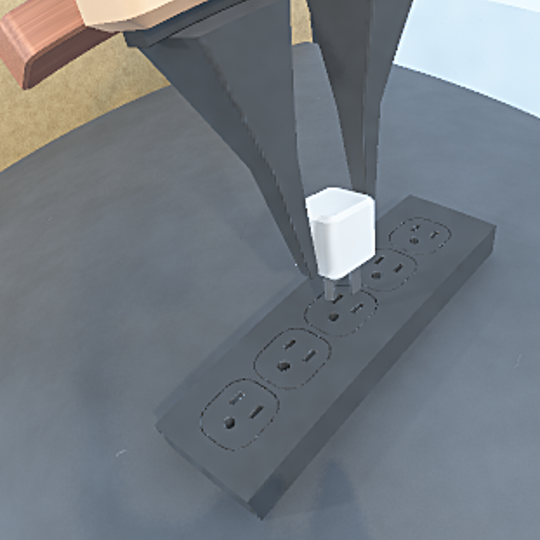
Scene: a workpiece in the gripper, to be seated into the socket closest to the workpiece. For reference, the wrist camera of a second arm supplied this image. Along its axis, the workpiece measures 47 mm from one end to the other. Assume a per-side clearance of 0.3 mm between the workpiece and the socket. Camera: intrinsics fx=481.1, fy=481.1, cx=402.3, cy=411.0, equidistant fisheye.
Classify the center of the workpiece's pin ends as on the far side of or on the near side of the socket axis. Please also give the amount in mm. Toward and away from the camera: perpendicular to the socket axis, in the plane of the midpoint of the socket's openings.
Far side, 0.1 mm
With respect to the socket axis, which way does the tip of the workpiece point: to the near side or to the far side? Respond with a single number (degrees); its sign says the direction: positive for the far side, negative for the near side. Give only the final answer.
-8.3
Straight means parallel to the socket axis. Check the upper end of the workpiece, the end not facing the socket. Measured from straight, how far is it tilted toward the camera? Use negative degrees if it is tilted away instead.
-8.3°
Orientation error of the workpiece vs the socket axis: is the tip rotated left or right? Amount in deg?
Left, 3.0 deg
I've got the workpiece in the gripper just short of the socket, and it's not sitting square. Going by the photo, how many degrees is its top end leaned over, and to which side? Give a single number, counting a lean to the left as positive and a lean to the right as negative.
-3.0°
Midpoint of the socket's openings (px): [340, 309]
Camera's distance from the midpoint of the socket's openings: 23.7 cm
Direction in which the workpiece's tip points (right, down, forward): [-0.01, 0.66, 0.75]
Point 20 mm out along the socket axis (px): [336, 278]
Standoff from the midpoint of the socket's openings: 11.1 mm
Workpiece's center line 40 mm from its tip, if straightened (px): [328, 223]
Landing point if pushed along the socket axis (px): [341, 308]
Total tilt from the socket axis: 8.8 deg
